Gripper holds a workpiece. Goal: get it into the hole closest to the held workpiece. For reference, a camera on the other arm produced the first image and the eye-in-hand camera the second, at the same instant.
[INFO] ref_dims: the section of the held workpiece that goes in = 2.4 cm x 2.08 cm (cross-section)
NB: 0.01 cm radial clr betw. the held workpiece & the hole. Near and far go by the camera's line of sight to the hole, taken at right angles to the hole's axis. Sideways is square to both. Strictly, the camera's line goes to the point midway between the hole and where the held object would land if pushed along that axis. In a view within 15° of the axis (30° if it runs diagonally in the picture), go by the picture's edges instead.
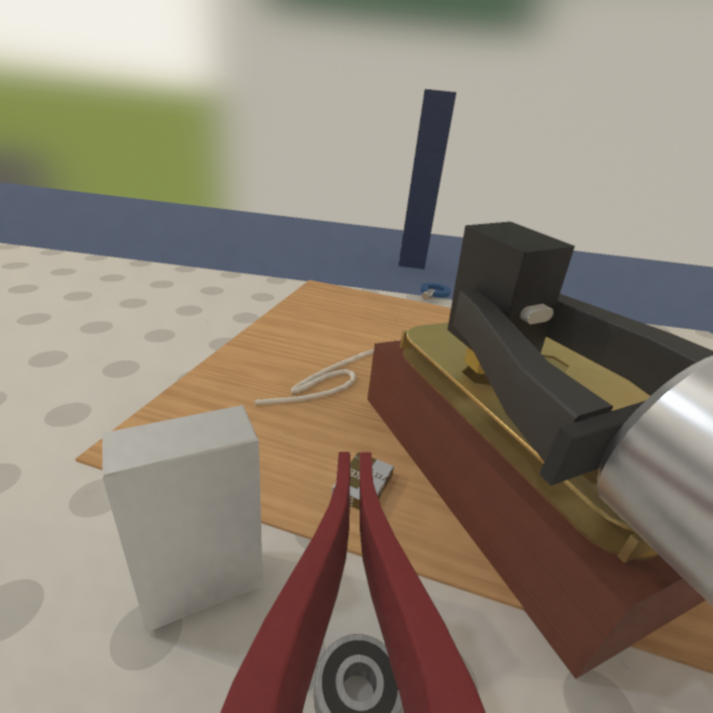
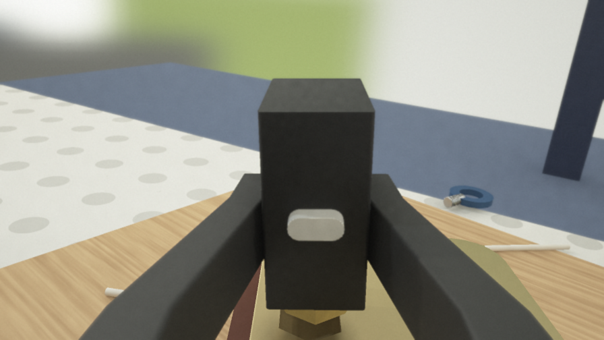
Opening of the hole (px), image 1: (482, 374)
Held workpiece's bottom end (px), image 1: (485, 364)
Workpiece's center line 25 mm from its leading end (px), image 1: (495, 325)
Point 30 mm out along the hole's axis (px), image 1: (496, 327)
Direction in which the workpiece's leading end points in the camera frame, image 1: [-0.03, 0.84, 0.54]
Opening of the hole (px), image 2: (310, 318)
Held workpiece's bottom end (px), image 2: (315, 302)
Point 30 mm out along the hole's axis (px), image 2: (317, 242)
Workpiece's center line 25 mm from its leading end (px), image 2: (315, 239)
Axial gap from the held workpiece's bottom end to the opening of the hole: 6 mm
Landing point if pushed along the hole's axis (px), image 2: (314, 316)
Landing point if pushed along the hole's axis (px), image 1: (483, 373)
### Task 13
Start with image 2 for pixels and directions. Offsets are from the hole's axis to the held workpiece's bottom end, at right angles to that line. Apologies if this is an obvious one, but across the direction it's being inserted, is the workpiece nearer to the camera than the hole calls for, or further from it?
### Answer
further
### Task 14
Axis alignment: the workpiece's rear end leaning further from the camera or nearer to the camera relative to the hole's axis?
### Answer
Nearer
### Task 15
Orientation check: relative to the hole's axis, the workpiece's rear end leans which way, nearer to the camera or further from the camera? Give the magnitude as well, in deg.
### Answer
2 deg nearer
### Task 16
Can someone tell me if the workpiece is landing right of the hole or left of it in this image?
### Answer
It's landing right of it.
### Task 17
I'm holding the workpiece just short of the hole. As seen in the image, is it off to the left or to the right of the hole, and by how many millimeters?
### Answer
To the right, 1 mm
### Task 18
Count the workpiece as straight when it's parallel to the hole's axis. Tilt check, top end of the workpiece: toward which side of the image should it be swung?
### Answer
Right
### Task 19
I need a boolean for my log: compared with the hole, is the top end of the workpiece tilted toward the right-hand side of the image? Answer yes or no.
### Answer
no
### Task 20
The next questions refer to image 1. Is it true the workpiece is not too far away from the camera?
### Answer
No
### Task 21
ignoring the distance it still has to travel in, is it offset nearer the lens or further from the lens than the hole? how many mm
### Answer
further from the lens, 2 mm
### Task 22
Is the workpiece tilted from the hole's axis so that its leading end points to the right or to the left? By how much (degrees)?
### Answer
2 deg right
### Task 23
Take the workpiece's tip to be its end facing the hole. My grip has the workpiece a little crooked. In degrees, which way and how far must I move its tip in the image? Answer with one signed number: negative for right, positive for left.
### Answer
2°
